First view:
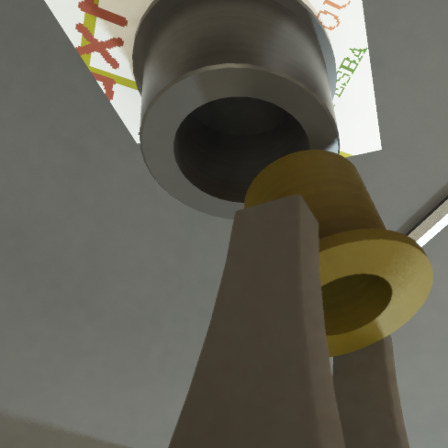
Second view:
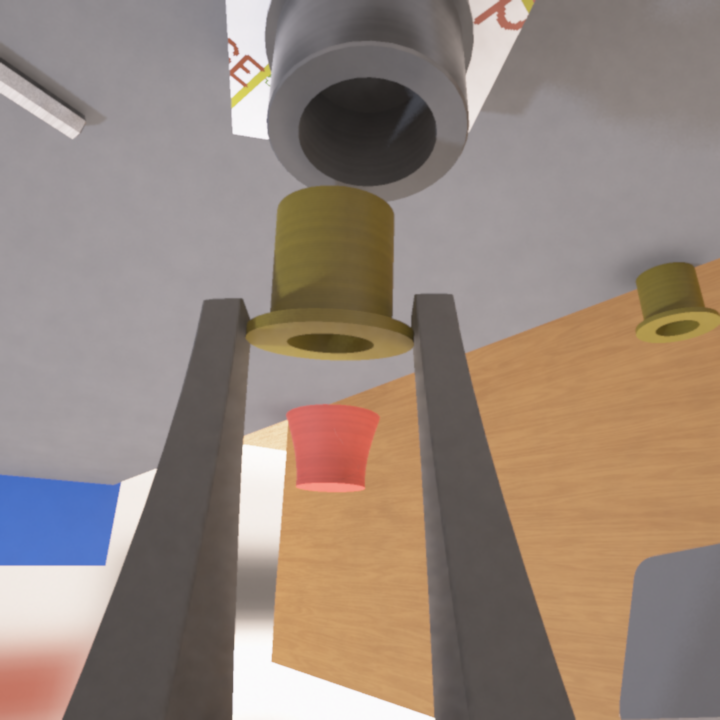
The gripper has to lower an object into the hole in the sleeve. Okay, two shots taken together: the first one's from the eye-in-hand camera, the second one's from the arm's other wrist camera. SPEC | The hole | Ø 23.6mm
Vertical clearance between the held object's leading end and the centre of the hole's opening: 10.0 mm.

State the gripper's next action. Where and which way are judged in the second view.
Tilt the object's back end 10° nearer to the camera, pivoting on its leading end. Shift the object 5.1 mm to the right and 8.4 mm nearer to the camera. Then push it straight in.
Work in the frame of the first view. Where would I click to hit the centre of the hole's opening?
[244, 155]
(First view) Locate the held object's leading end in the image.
[304, 200]
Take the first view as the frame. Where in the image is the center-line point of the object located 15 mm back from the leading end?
[330, 265]
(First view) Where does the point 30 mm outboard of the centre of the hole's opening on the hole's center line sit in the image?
[253, 296]
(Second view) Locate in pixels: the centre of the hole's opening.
[367, 138]
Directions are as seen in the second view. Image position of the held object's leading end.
[336, 216]
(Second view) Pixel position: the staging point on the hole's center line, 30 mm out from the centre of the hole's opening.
[364, 292]
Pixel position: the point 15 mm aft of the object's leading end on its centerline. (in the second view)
[332, 296]
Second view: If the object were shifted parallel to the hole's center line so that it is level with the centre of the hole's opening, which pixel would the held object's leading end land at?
[338, 172]
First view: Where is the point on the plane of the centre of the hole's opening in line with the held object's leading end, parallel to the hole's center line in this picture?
[299, 160]
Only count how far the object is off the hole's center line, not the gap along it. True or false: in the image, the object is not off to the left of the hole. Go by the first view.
True
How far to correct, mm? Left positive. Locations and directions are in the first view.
9.6 mm
